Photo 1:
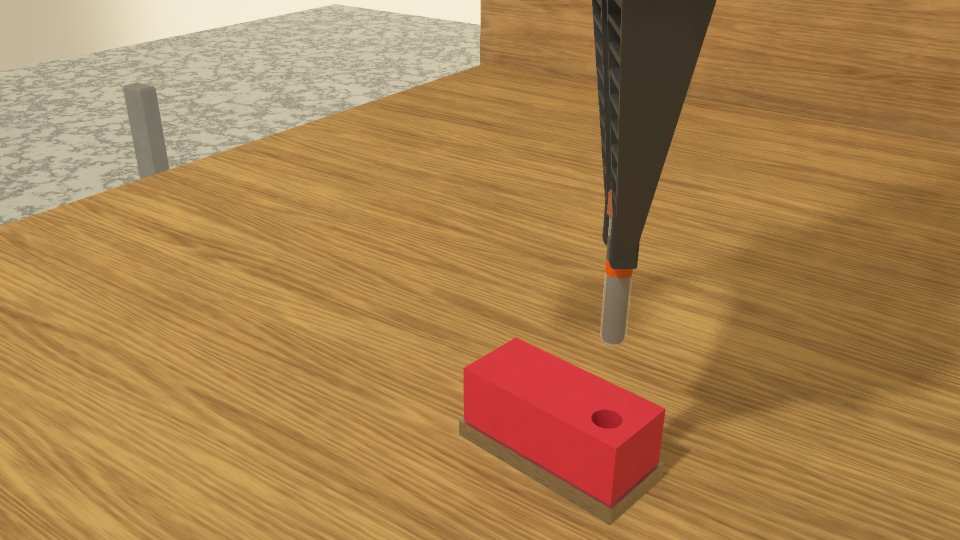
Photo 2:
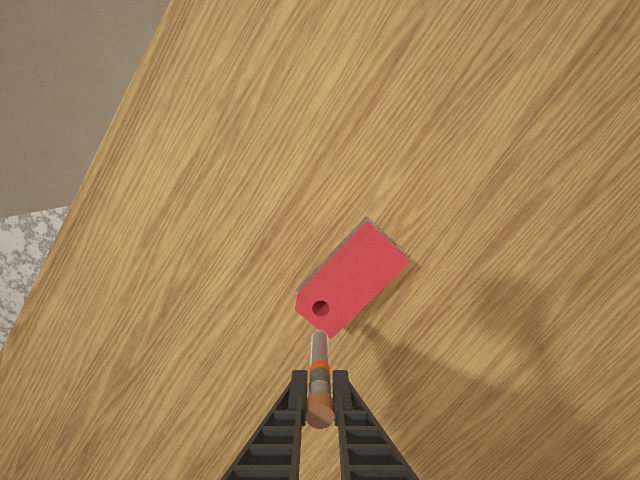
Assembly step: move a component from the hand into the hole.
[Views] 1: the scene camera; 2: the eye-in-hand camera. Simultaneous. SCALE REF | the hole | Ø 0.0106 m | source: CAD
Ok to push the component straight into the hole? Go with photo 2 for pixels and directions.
Yes. It's lined up and straight, so slide it straight in.
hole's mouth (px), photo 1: (606, 419)
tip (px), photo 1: (612, 341)
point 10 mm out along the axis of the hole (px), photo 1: (609, 394)
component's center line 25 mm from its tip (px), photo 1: (618, 271)
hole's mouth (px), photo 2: (320, 308)
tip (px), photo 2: (319, 336)
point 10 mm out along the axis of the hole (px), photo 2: (320, 316)
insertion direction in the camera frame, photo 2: [0.00, -0.25, 0.97]
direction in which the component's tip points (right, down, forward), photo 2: [0.00, -0.25, 0.97]
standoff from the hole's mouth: 31.2 mm
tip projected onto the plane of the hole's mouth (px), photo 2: (319, 307)
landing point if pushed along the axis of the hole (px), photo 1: (605, 420)
